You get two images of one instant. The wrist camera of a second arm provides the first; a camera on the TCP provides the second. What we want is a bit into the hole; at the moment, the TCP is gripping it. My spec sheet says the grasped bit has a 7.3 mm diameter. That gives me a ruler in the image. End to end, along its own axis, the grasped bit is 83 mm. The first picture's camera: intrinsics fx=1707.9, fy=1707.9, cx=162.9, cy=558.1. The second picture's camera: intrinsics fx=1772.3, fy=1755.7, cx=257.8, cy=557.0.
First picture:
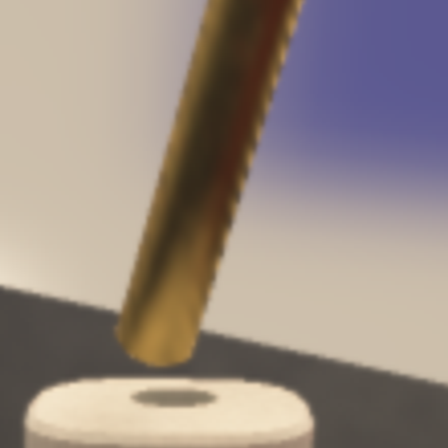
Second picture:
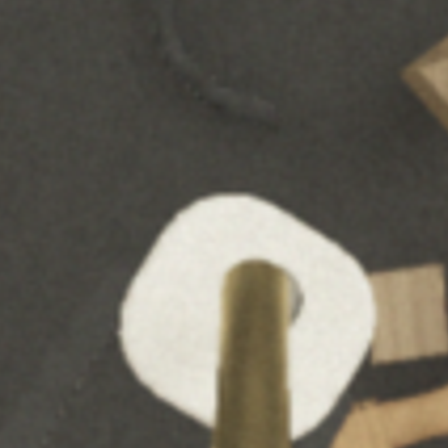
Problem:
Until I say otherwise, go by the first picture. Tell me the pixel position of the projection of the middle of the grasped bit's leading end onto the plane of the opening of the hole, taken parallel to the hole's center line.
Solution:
(152, 395)

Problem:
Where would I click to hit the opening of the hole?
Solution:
(173, 397)

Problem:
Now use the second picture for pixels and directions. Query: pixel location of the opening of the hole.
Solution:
(266, 299)

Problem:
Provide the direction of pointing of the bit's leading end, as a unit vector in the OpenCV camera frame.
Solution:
[0.01, -0.63, 0.78]

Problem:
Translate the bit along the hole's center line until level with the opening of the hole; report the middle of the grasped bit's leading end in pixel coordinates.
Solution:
(255, 282)

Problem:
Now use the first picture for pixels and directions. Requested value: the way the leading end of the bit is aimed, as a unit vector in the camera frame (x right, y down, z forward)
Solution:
[-0.24, 0.72, 0.65]

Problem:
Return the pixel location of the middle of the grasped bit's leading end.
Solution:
(152, 346)

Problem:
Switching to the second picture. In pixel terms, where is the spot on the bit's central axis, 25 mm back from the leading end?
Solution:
(252, 415)

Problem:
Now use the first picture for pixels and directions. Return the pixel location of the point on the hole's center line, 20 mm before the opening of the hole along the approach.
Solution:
(176, 175)

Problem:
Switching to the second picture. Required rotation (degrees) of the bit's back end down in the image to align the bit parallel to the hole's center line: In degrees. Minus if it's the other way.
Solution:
-28

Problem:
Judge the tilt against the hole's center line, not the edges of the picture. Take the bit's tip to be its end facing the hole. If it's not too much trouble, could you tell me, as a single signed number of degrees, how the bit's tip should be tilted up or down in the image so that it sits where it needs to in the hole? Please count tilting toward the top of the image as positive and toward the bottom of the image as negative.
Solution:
-28°

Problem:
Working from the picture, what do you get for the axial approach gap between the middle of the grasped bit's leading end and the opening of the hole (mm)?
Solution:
5 mm

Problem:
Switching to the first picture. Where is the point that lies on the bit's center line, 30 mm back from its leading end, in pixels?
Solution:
(241, 46)

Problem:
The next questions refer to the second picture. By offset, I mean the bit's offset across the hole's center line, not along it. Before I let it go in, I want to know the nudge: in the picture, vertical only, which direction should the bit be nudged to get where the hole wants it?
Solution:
Down

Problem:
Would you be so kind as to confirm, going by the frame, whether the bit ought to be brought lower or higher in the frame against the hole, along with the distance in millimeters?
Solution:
Lower, 2 mm

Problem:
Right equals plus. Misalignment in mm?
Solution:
-1 mm

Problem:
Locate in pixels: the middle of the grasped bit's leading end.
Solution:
(255, 284)
